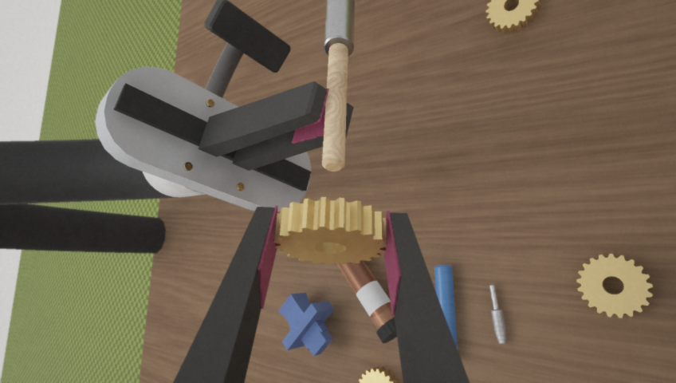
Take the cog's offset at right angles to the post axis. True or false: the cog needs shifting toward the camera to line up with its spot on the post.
True

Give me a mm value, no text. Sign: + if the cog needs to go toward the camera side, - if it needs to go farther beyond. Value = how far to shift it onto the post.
2.7
